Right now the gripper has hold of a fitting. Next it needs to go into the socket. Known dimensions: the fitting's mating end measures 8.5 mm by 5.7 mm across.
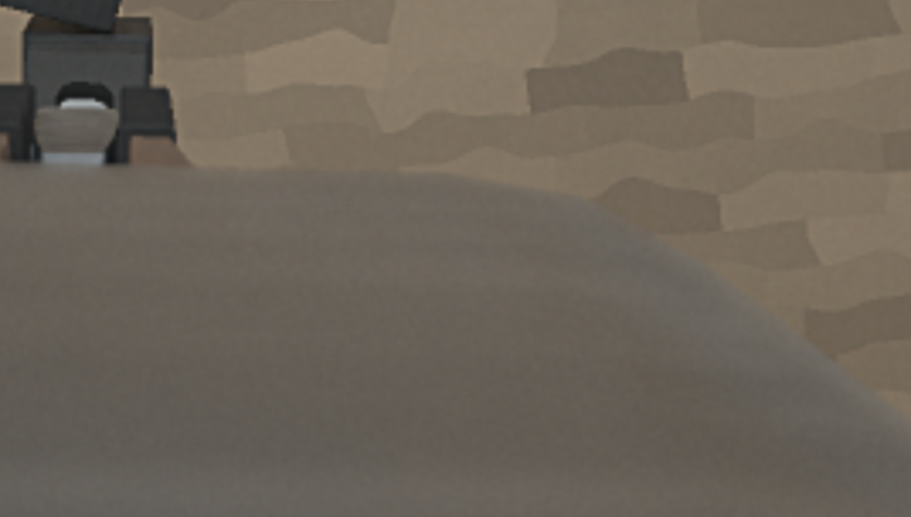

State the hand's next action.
It's lined up and straight, so slide it straight in.
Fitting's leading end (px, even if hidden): (82, 118)
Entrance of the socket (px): (84, 102)
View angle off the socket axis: 12°

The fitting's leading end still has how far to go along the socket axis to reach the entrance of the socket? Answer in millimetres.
Hard to tell when looking along the axis: roughly 9 to 31 mm. A side view would help.
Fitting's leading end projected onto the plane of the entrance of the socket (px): (85, 102)
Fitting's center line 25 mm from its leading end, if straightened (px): (76, 157)
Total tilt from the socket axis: 0°
